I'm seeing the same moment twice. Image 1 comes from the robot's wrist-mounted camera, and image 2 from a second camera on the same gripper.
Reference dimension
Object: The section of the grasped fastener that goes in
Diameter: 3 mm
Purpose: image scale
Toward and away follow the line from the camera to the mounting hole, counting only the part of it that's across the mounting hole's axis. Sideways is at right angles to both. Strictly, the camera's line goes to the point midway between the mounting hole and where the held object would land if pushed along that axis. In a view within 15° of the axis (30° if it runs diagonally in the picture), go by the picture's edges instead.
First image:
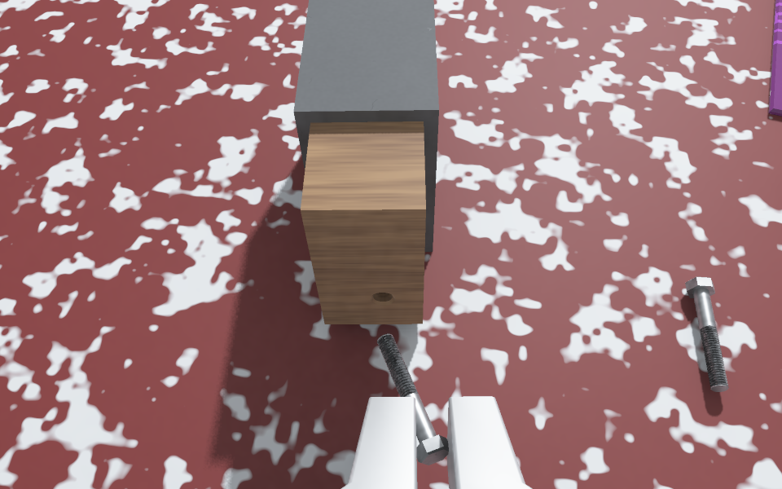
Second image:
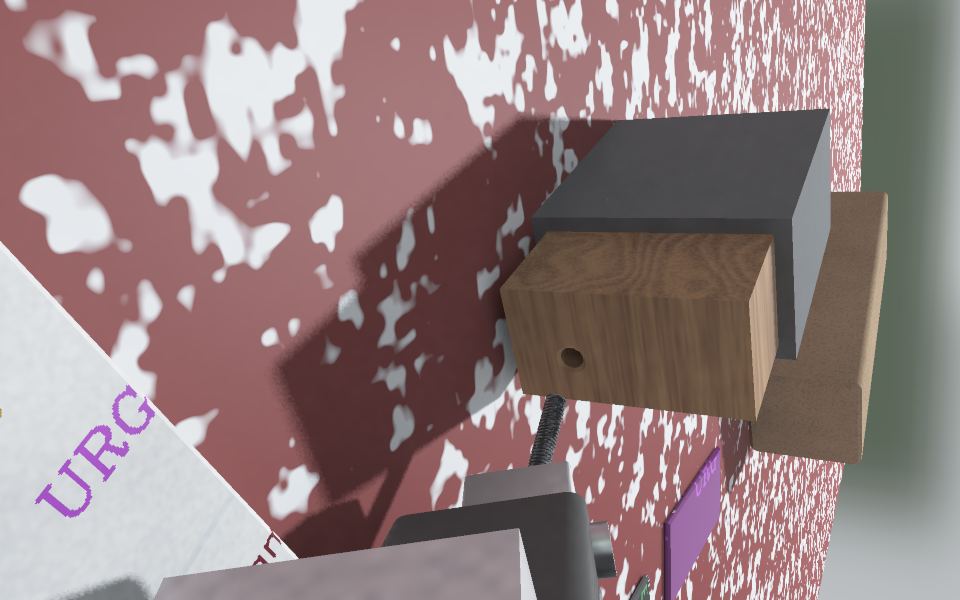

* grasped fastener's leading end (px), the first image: (384,338)
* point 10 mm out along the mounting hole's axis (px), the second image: (544,401)
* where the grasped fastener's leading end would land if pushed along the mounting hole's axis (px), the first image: (385,296)
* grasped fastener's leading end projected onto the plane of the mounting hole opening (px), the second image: (578,363)
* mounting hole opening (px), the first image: (382,299)
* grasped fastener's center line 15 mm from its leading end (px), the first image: (417,415)
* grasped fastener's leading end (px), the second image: (556,398)
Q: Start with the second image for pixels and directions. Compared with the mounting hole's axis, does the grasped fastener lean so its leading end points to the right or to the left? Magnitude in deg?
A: 15° left
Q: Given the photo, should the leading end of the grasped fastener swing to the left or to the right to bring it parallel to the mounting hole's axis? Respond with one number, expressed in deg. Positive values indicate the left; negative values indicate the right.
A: -15
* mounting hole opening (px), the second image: (570,359)
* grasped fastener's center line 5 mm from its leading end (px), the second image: (548,430)
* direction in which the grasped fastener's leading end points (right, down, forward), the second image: [0.28, -0.78, 0.56]
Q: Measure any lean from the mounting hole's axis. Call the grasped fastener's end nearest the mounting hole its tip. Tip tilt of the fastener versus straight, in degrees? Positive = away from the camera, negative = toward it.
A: -16°
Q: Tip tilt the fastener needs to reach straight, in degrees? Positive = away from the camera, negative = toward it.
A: +16°
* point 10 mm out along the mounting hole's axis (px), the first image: (381,349)
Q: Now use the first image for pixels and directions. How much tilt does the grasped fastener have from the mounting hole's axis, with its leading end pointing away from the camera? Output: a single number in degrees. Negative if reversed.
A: 5
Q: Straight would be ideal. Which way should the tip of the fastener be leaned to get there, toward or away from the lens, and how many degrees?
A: Toward the lens, 5°
